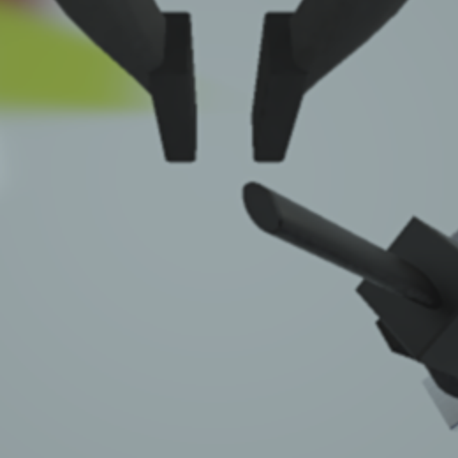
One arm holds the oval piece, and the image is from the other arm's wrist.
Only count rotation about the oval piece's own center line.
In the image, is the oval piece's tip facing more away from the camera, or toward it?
Toward
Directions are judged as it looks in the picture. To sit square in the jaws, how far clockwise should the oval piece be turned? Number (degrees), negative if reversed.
11
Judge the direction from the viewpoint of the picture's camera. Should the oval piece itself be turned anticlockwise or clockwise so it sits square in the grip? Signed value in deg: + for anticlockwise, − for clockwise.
-11
